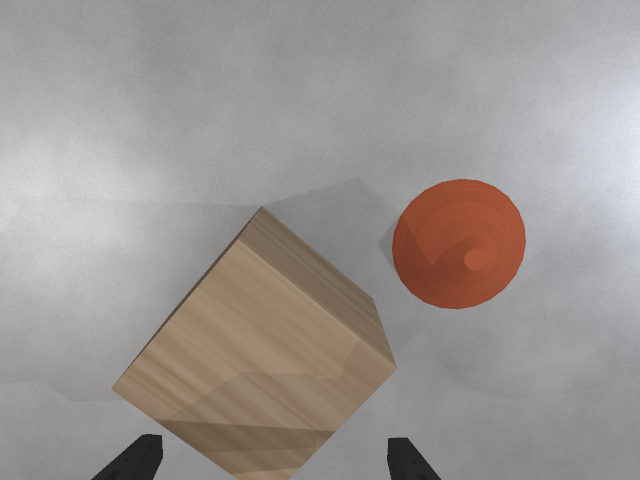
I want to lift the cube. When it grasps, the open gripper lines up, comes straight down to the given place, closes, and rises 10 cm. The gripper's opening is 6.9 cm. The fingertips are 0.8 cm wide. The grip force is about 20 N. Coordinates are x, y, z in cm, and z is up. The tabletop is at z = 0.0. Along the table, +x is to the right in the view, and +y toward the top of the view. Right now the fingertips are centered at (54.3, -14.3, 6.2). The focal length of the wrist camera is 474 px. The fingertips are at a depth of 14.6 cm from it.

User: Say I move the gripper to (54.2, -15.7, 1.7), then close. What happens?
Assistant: It slips out as the fingers close.
